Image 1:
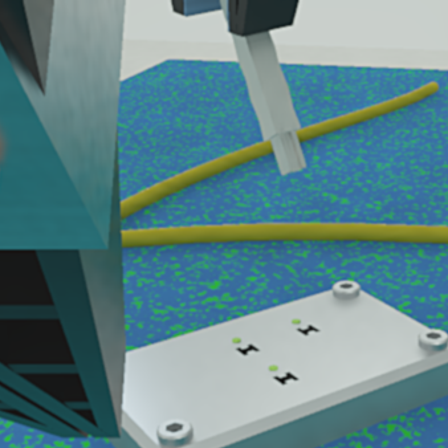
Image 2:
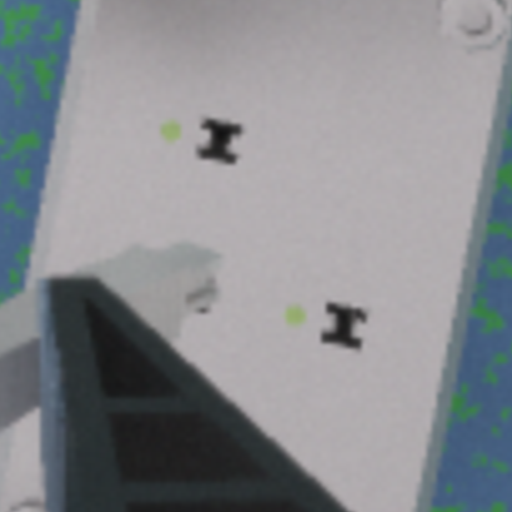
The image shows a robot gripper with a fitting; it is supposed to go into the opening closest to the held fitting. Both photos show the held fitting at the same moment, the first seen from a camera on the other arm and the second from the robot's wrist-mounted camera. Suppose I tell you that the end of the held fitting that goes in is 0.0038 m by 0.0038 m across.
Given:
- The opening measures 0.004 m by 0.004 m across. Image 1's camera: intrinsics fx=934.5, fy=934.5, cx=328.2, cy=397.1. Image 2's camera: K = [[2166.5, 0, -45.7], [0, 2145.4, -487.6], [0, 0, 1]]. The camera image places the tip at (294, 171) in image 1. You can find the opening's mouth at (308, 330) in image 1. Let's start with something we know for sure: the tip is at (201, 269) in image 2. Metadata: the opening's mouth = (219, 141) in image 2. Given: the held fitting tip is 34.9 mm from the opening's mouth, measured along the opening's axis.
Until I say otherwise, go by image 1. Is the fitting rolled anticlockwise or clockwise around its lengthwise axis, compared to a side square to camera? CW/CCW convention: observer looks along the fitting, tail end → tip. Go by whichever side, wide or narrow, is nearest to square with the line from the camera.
Anticlockwise
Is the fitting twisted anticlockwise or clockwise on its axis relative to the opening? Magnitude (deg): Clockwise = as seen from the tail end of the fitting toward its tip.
Hard to tell from this view: probably between 15° clockwise and 15° anticlockwise. A closer look or another angle would help.
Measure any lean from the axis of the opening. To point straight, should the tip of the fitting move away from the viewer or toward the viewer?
away
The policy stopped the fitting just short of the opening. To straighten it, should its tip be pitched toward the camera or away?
Its tip should be pitched away from the camera.
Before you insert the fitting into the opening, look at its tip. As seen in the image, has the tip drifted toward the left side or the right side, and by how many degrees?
The right side, 16 degrees
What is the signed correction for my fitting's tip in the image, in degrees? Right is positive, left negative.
-16°
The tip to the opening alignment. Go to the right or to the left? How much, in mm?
1.5 mm right
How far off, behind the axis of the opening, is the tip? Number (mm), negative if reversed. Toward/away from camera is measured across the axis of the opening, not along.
+0.7
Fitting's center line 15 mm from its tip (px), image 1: (270, 96)
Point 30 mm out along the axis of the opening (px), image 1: (302, 196)
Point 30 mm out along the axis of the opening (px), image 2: (220, 242)
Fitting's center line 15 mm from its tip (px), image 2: (108, 313)
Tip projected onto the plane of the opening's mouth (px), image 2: (204, 147)
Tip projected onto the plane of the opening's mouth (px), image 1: (301, 329)
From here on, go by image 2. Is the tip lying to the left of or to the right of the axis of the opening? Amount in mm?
1.5 mm left
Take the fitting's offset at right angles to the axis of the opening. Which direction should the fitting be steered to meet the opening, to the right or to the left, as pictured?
It should be steered to the right.
